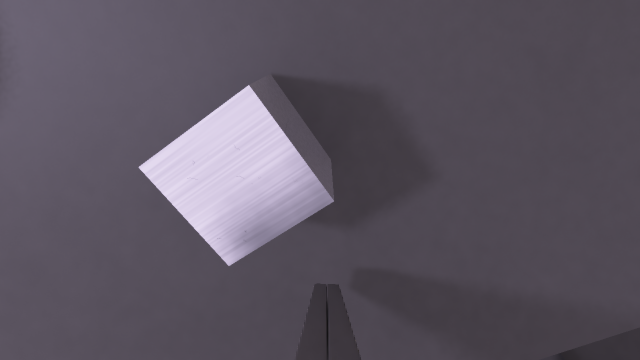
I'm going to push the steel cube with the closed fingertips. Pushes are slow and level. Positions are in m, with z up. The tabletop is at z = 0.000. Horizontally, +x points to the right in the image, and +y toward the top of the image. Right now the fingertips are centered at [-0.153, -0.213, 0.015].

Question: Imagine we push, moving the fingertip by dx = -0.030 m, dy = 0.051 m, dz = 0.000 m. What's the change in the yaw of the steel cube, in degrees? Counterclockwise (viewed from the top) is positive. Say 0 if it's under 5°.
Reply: -32
